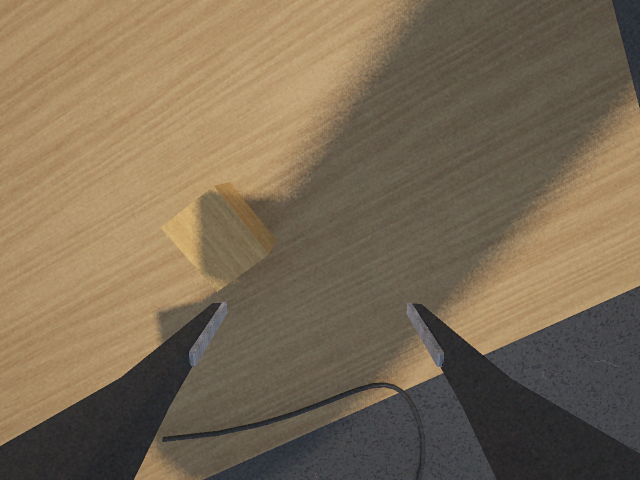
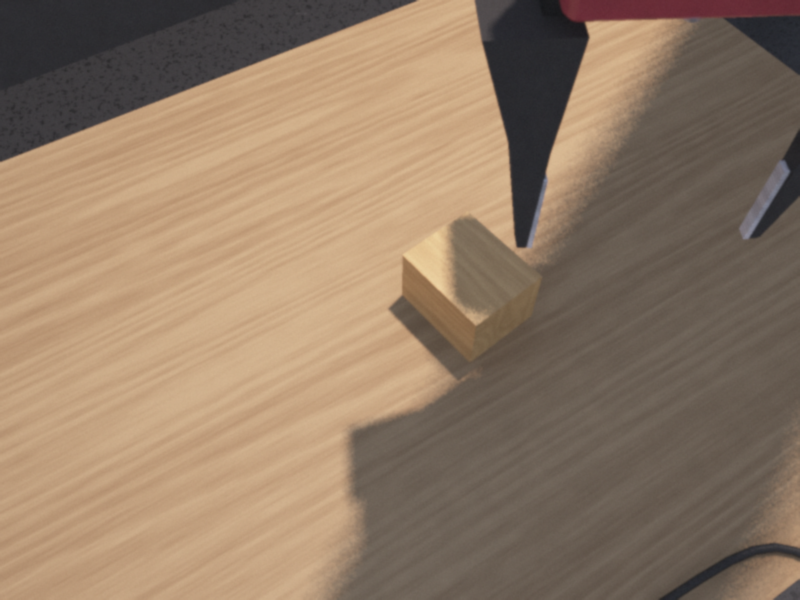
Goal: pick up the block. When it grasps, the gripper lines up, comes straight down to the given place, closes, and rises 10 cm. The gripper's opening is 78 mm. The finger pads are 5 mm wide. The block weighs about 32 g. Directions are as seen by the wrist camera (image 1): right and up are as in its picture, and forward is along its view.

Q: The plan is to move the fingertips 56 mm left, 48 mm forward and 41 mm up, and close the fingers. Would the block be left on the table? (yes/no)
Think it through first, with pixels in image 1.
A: Open fingertips: (156, 219) and (288, 220)
Their height above the table: 13 mm
Way in: clear.
The fingers overlap it by 18 mm from their tips.
Width at the pads: 46 mm
Once gripped, the pads press on it about 15° from head-on.
Weight: about 32 g
Center of mass: (223, 234), 10 mm horizontally from the middle of where it's gripped
The pads can hold that.
Answer: no

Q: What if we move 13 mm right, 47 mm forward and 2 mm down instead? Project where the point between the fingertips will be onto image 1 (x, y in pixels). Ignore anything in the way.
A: (339, 293)

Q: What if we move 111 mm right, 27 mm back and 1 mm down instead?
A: (636, 327)

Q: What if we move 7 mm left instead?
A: (300, 307)

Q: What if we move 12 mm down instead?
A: (317, 334)
